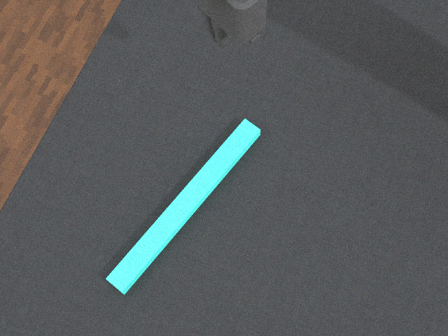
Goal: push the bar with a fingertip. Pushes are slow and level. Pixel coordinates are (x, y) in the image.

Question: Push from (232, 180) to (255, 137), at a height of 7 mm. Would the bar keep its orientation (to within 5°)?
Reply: Yes
